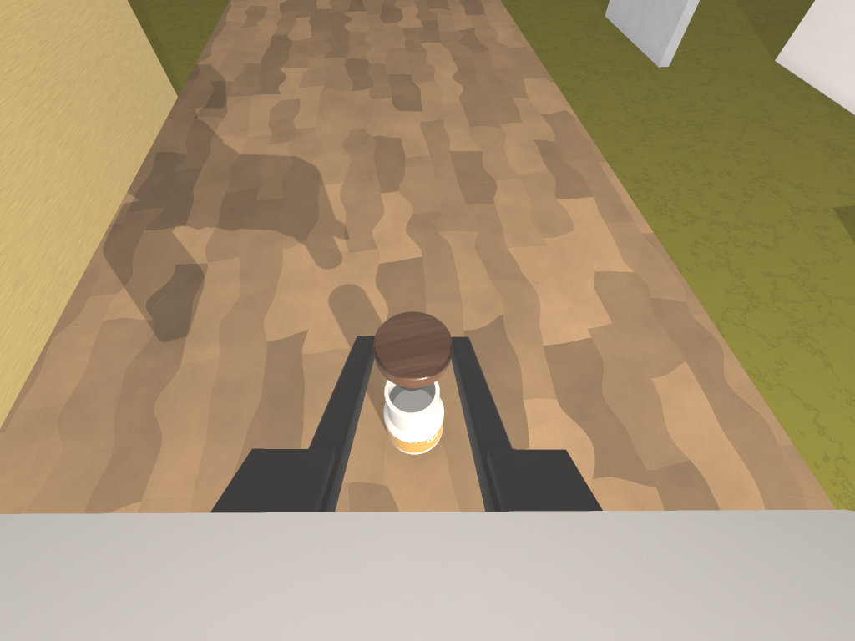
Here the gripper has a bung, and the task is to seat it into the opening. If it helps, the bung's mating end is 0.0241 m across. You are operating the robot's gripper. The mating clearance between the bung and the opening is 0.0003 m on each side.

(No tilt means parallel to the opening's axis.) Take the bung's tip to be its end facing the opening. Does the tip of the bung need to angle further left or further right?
Further right
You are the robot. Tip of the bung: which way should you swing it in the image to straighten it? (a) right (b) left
a
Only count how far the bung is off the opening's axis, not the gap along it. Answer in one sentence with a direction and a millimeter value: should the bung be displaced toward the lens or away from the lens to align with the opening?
It should be displaced 1.1 mm toward the lens.
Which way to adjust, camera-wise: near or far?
Near.
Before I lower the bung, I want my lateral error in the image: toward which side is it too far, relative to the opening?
The right.
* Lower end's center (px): (412, 369)
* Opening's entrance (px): (411, 390)
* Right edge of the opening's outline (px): (435, 387)
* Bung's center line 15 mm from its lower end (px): (413, 354)
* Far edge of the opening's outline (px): (410, 369)
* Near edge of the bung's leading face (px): (414, 390)
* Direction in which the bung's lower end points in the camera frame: [-0.04, 0.54, 0.84]
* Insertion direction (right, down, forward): [0.00, 0.56, 0.83]
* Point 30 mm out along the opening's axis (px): (409, 362)
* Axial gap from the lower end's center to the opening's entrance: 21.0 mm
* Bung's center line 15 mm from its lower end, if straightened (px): (411, 353)
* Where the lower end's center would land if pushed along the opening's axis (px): (414, 388)
